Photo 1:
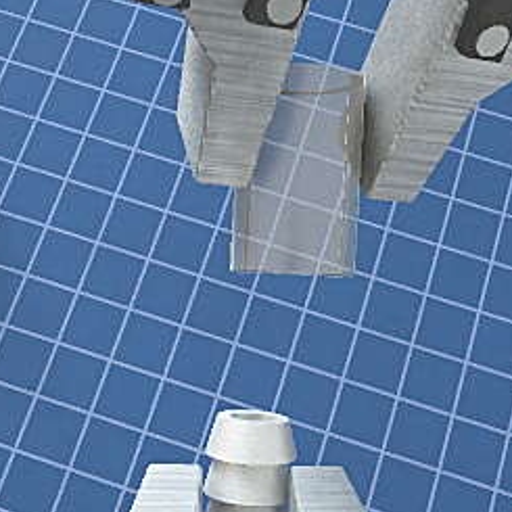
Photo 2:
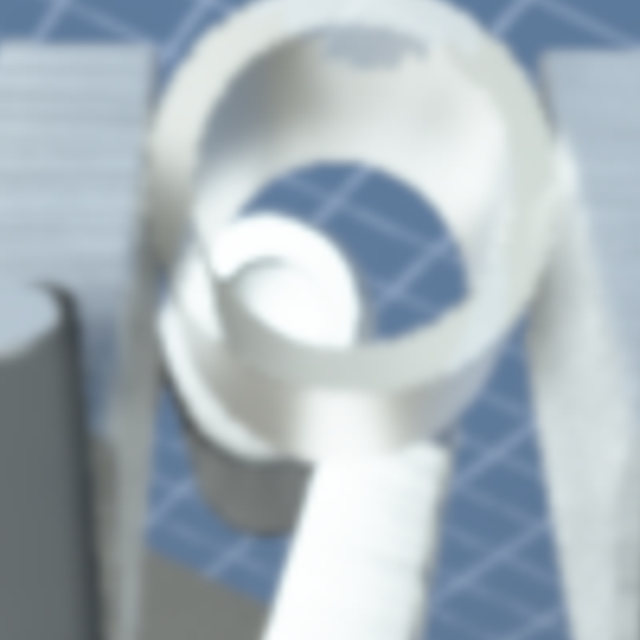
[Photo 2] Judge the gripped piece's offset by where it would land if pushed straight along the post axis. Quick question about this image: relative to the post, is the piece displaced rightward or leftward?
It's displaced rightward.

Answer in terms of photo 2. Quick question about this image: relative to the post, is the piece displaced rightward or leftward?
It's displaced rightward.

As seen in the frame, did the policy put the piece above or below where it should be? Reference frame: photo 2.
Below
